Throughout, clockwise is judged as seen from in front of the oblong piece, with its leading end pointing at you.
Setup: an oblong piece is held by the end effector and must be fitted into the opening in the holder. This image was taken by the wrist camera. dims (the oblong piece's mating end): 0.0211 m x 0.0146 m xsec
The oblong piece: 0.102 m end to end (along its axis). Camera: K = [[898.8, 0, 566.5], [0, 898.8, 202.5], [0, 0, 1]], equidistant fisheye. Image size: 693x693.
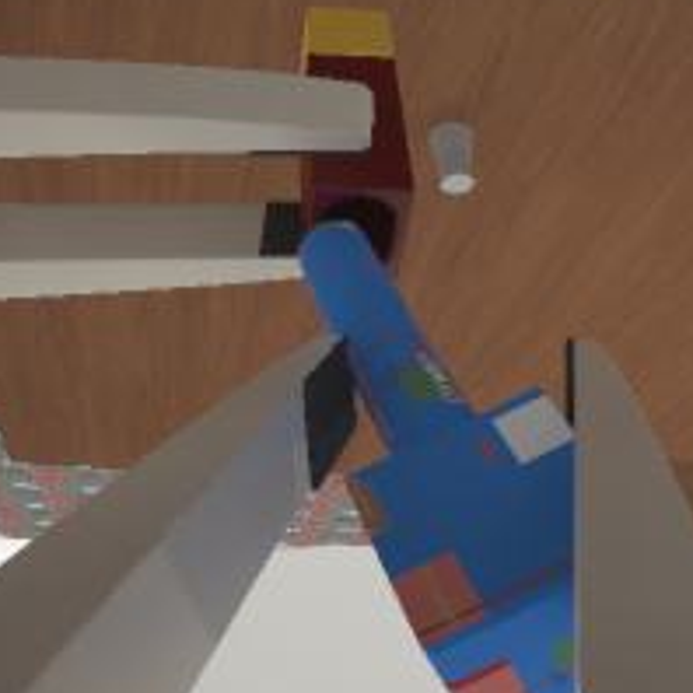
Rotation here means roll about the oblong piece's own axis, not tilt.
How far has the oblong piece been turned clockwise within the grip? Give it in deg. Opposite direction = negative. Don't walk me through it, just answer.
11
